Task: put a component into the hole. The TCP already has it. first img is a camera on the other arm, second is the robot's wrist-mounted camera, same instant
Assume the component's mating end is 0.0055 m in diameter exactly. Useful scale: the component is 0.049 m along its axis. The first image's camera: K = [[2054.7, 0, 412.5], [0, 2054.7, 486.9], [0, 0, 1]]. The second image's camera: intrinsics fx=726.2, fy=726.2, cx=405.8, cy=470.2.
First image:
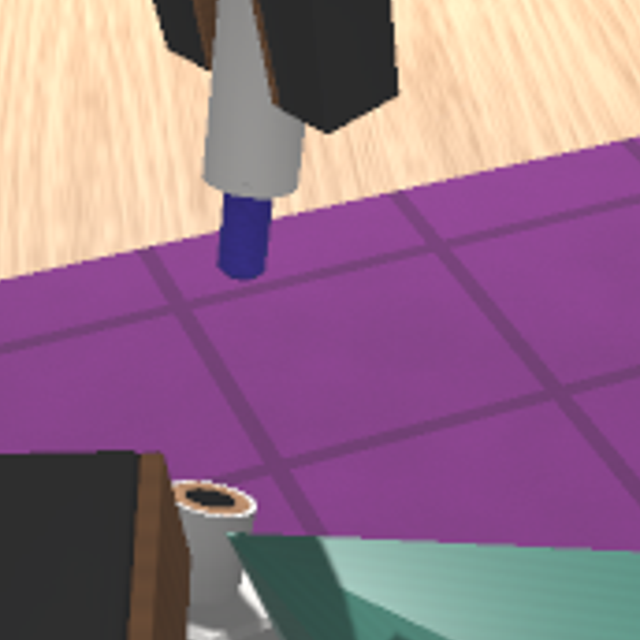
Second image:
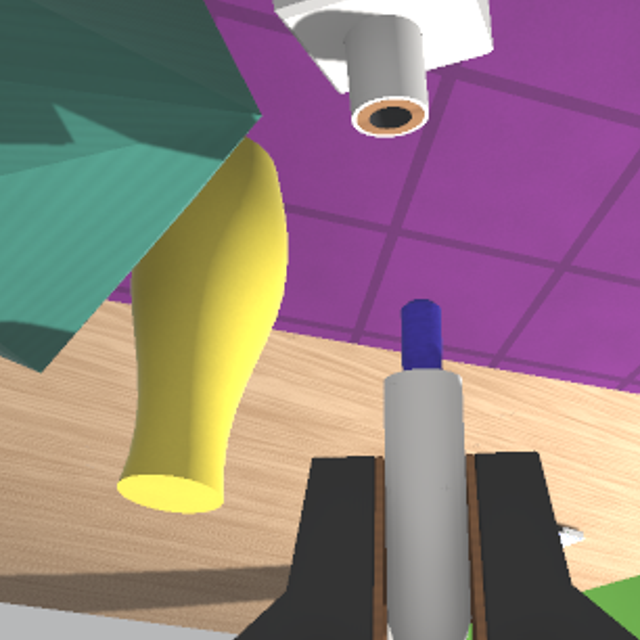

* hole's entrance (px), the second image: (390, 117)
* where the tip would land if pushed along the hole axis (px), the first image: (197, 493)
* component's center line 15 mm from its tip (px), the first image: (254, 145)
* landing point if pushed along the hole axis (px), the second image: (403, 114)
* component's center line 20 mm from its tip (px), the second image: (424, 446)
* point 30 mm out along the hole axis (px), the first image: (259, 249)
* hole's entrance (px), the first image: (210, 498)
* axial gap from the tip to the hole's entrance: 26.6 mm
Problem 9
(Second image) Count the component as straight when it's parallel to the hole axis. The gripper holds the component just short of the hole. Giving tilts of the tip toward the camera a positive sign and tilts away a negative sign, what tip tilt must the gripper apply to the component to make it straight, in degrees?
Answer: +9°
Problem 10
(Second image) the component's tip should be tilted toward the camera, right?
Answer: yes
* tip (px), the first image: (240, 273)
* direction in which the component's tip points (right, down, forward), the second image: [-0.02, -0.98, 0.18]
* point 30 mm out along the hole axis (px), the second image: (410, 331)
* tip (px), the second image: (420, 304)
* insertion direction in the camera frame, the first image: [-0.21, 0.92, 0.32]
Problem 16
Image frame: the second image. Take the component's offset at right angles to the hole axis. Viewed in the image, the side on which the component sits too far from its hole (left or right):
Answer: Right
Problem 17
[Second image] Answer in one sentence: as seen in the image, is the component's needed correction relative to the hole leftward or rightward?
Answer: Its needed correction is leftward.
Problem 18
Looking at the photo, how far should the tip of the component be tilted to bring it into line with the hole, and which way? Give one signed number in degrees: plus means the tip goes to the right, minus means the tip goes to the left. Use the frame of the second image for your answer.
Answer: -4°
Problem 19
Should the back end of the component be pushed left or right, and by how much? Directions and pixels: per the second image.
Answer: Right, 4°
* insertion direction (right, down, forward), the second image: [-0.09, -1.00, 0.03]
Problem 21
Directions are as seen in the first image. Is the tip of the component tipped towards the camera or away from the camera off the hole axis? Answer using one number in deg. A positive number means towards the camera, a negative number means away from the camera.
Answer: -9
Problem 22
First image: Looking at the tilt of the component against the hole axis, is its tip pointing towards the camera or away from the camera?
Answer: away
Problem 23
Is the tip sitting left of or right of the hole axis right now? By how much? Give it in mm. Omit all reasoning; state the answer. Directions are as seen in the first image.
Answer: 1.5 mm left
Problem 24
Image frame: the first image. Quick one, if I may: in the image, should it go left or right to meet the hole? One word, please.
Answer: right
